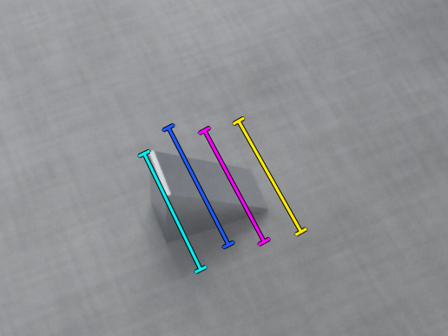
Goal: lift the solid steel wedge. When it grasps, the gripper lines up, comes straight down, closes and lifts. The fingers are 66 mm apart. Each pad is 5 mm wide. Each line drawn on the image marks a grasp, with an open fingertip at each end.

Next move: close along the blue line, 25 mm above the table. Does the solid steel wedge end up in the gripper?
Yes.
